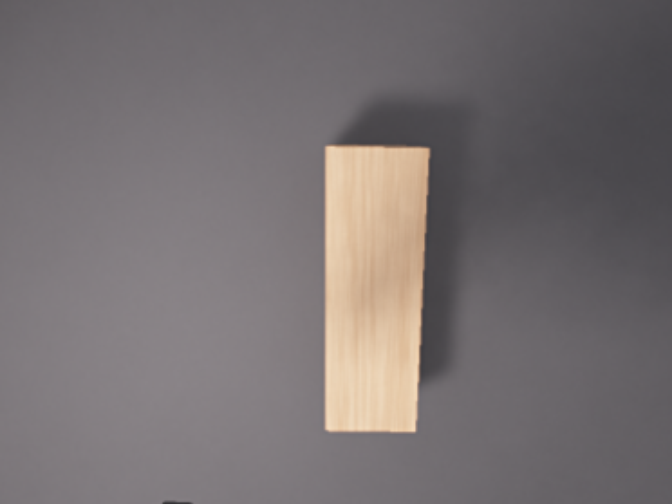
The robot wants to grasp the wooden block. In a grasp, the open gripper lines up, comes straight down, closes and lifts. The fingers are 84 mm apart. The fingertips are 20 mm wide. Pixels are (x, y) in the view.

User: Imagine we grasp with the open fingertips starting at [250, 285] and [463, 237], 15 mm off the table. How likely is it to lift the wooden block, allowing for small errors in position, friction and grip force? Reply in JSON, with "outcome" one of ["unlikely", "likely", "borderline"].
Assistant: {"outcome": "likely"}
